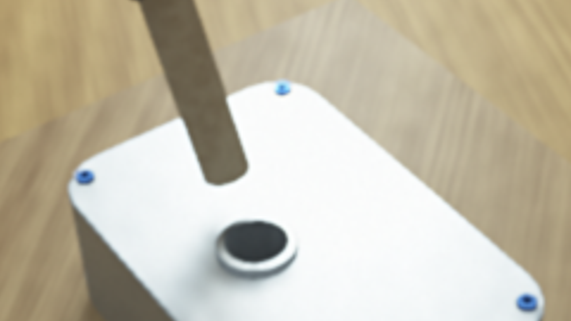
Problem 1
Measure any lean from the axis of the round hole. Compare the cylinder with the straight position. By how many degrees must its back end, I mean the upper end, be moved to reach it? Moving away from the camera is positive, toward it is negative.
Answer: -7°
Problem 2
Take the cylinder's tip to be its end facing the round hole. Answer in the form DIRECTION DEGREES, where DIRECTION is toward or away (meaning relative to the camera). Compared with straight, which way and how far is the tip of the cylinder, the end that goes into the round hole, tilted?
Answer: toward 7
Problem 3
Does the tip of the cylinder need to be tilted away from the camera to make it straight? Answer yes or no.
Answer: yes
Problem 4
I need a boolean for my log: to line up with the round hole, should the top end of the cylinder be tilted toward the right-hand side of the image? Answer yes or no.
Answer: yes
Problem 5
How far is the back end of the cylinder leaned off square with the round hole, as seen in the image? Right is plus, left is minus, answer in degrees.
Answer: -12°
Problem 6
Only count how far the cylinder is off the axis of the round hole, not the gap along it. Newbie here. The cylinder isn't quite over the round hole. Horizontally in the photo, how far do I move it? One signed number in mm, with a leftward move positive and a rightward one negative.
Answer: -4.4 mm
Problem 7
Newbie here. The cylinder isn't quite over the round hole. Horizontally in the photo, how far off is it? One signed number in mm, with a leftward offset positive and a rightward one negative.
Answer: +4.4 mm
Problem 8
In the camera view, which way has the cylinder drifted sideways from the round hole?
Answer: To the left
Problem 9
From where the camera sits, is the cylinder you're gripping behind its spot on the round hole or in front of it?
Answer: Behind
